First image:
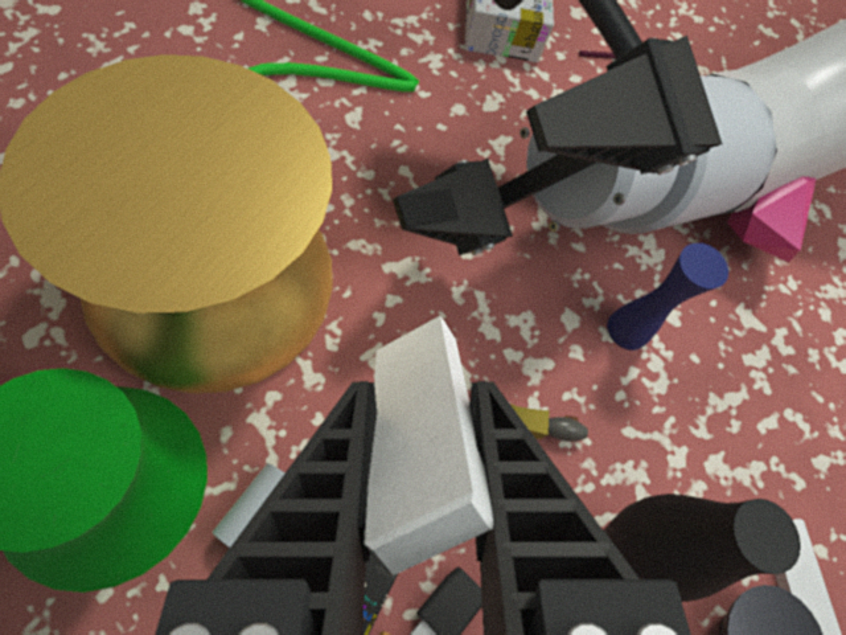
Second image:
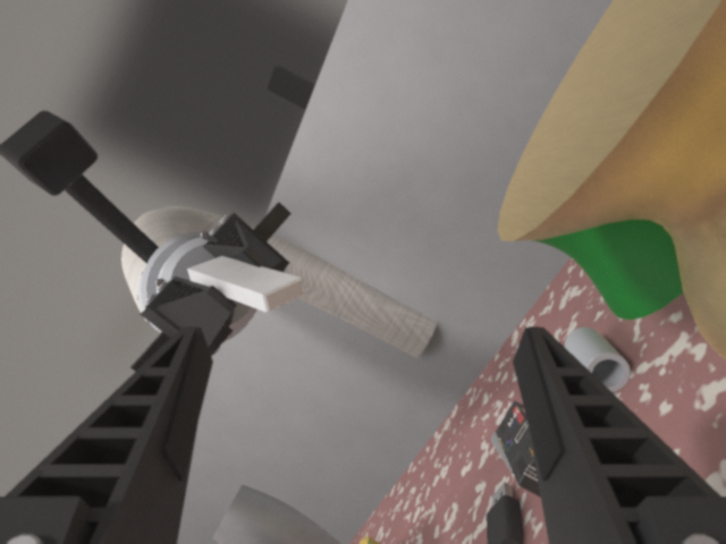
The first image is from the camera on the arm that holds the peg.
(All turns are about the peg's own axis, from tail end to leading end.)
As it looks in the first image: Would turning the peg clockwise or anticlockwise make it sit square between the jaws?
Clockwise
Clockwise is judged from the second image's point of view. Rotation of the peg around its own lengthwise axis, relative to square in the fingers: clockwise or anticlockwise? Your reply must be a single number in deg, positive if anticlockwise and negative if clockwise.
-30
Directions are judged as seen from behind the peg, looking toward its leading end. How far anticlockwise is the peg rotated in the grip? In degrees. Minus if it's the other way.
30
